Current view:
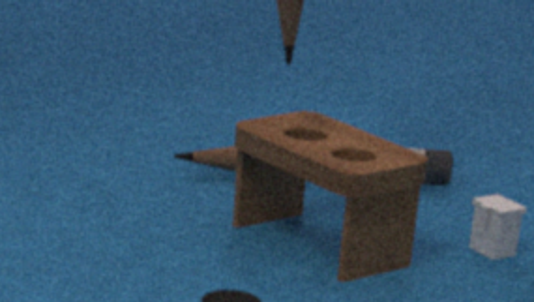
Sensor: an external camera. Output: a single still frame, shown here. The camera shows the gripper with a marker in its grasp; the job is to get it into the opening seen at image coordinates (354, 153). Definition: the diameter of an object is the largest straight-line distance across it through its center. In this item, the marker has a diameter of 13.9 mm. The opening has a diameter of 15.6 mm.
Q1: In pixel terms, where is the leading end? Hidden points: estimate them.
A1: (288, 64)

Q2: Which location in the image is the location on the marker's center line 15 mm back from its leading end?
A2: (289, 21)

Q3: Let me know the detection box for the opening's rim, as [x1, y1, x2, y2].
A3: [331, 146, 377, 160]

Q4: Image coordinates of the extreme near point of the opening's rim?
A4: (354, 160)

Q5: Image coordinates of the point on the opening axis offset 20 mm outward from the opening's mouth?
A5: (360, 95)

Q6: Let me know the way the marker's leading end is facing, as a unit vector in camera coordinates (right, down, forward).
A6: [0.03, 0.82, 0.57]

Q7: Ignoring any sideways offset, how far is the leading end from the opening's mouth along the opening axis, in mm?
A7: 24.7 mm

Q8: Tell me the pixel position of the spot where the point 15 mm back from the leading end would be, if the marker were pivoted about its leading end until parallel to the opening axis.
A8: (292, 20)

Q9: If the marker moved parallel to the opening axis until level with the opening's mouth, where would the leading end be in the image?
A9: (282, 135)

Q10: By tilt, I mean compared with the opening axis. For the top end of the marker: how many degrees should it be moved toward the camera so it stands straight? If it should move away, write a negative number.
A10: -5°

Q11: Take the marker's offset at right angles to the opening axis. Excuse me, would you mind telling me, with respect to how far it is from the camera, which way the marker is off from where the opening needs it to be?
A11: Too far from the camera

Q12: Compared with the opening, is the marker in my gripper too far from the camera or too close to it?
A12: It's too far from the camera.

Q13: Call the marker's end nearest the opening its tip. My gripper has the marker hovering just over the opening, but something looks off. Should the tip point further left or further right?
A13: Further left.

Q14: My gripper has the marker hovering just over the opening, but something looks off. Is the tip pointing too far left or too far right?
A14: Too far right.

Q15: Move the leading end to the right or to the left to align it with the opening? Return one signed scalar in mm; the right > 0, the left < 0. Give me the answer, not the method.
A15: 25.2

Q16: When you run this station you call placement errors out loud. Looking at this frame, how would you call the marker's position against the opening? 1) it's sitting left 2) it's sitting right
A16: 1

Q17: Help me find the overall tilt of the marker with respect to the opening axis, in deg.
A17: 6 degrees
